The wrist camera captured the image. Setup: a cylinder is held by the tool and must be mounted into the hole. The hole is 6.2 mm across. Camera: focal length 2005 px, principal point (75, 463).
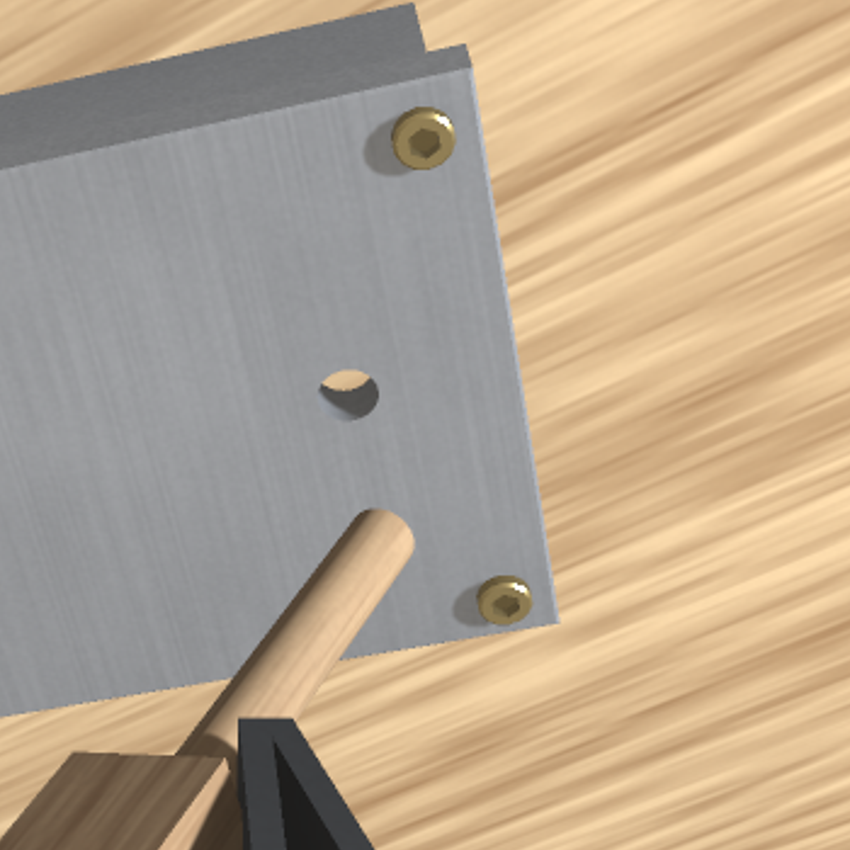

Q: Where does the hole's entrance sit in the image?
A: (348, 395)

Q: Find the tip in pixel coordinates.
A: (385, 533)

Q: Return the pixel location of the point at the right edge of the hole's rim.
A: (378, 391)

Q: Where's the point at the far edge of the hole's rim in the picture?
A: (351, 420)

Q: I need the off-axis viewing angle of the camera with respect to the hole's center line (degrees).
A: 33

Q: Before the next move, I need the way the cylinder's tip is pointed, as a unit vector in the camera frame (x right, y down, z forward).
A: [0.47, -0.46, 0.75]

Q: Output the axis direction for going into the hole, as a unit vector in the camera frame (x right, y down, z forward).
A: [0.04, -0.57, 0.82]

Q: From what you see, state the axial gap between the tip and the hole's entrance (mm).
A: 34.9

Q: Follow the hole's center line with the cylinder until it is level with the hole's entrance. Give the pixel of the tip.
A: (354, 321)

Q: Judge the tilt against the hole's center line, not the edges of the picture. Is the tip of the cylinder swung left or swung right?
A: It's swung right.

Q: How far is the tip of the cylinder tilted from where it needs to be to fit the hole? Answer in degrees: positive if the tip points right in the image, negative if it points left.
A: +25°

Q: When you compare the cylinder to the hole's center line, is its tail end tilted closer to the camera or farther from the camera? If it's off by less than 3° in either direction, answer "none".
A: Closer

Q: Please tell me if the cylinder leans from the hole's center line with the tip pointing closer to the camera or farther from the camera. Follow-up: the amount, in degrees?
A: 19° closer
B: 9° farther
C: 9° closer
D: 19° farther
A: B

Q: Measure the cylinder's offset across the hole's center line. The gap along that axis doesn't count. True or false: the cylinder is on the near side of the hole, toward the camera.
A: True

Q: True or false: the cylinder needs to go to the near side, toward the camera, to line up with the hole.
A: False
